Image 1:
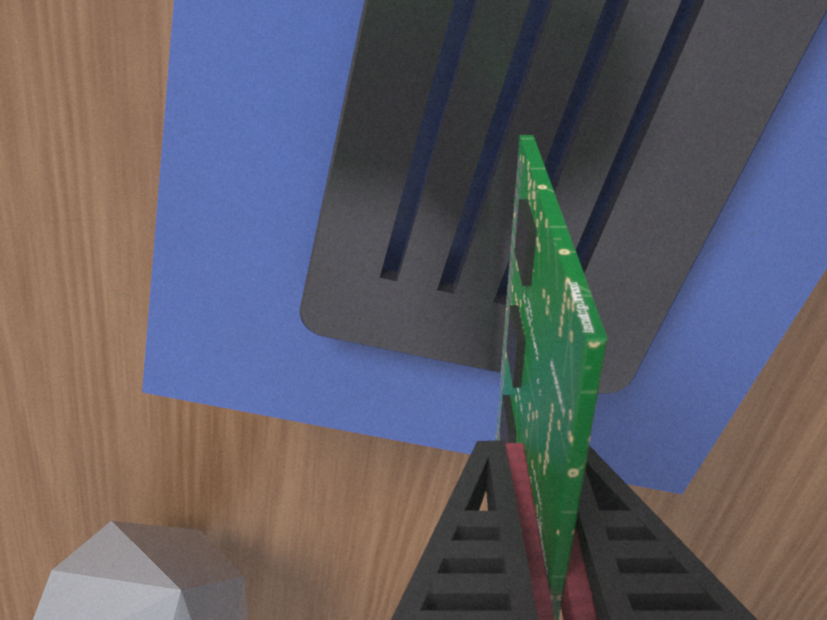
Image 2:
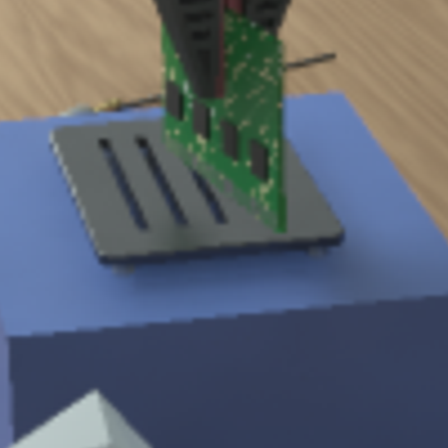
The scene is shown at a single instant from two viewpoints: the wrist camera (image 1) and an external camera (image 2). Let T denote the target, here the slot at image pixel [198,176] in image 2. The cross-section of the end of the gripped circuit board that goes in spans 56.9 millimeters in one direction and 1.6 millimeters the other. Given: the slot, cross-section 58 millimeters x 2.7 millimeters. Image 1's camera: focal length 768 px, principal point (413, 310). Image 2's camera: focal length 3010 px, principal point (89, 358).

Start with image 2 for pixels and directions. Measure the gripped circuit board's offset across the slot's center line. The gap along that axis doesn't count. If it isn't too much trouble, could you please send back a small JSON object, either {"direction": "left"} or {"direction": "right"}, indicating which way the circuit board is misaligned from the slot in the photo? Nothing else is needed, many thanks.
{"direction": "right"}
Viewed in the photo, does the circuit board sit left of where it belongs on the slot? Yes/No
No
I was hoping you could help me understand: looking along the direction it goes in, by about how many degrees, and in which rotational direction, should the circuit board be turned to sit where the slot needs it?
14° clockwise
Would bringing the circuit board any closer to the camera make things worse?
Yes
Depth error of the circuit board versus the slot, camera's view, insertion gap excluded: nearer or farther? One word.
nearer
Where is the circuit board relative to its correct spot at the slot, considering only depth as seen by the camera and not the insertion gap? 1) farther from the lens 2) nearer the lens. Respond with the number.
2
